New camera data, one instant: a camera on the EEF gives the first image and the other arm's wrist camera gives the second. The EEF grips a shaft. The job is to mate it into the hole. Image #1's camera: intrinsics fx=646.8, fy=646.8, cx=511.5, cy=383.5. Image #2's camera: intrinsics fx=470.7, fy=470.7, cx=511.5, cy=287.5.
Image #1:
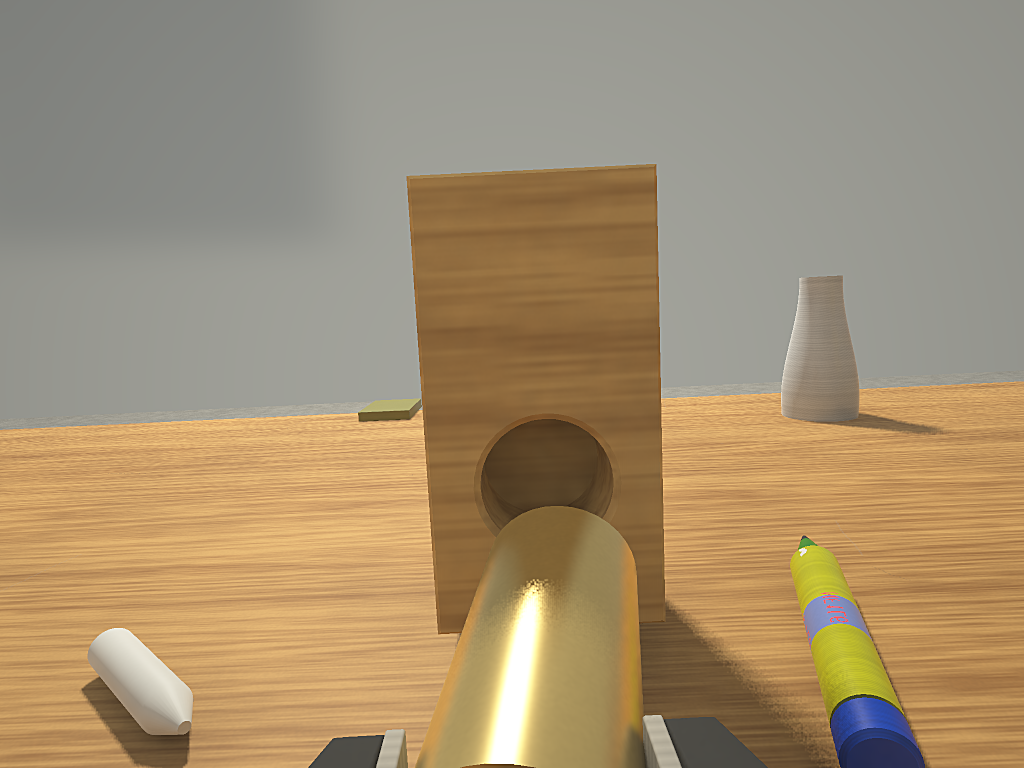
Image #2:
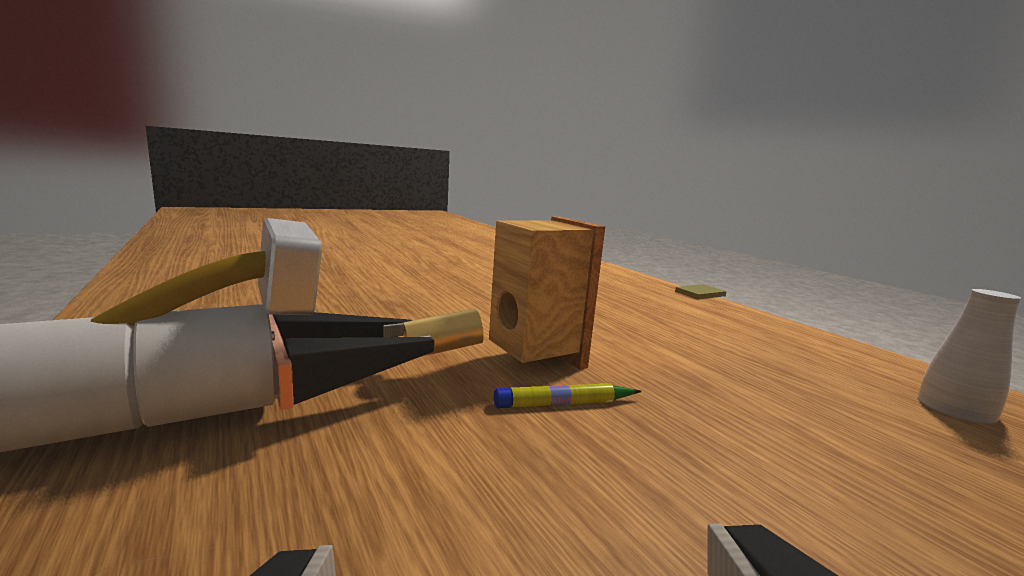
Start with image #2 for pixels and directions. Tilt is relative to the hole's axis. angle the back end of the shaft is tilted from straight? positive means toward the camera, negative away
-12.8°

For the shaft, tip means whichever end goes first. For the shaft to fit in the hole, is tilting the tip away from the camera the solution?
Yes

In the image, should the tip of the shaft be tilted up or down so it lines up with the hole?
down

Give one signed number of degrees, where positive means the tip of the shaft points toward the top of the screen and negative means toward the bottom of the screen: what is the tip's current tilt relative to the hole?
4.5

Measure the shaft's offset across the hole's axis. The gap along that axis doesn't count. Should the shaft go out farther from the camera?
No
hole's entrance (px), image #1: [547, 486]
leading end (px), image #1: [561, 572]
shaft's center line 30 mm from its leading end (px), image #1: [541, 710]
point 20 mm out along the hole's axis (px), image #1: [555, 520]
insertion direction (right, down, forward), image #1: [-0.01, -0.13, 0.99]
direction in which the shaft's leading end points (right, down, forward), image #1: [0.15, -0.29, 0.95]
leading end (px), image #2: [477, 325]
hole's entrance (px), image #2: [506, 311]
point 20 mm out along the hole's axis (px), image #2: [482, 314]
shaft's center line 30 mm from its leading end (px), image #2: [435, 334]
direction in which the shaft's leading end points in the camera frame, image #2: [0.93, -0.18, 0.33]
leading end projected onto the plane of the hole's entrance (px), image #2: [506, 321]
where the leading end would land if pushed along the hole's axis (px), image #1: [550, 524]

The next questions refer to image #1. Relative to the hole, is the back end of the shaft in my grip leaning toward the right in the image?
No
